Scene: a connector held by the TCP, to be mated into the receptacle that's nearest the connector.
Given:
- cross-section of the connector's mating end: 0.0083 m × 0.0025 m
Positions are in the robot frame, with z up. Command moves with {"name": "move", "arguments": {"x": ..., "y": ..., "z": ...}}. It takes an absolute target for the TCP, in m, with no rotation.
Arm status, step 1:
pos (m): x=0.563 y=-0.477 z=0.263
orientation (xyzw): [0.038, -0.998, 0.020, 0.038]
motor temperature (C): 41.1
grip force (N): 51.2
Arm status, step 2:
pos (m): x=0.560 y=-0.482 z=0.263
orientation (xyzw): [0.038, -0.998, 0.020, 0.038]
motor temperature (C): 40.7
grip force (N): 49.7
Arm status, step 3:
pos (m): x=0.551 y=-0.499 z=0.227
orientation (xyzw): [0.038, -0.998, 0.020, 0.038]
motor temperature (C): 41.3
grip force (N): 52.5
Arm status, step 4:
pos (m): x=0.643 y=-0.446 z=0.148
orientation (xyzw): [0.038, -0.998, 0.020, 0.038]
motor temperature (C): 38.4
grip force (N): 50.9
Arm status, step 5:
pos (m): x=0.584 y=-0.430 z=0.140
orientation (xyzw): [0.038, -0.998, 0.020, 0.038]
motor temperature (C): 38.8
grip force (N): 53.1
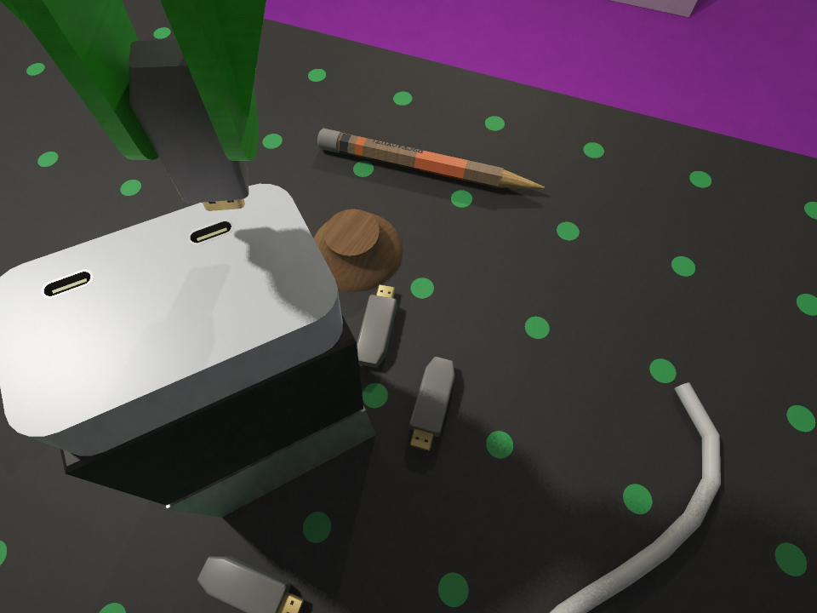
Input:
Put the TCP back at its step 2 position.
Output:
{"name": "move", "arguments": {"x": 0.560, "y": -0.482, "z": 0.263}}

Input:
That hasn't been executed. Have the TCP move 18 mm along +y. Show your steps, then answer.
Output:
Now at x=0.584 y=-0.430 z=0.140
Move by x=0.000 y=0.018 z=0.000
x: 0.584 + 0.000 = 0.584
y: -0.430 + 0.018 = -0.412
z: 0.140 + 0.000 = 0.140
Answer: {"name": "move", "arguments": {"x": 0.584, "y": -0.412, "z": 0.140}}
